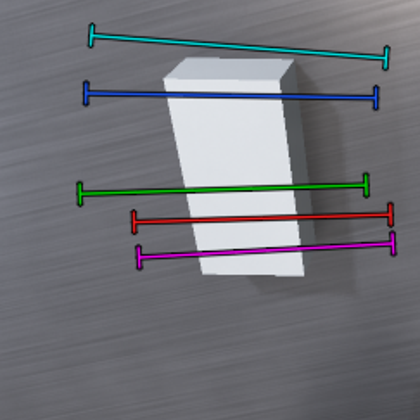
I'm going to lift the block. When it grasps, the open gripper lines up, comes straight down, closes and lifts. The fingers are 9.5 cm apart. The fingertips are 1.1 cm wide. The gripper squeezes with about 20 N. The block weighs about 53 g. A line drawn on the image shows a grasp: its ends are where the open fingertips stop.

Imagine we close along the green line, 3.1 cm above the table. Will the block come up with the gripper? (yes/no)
no
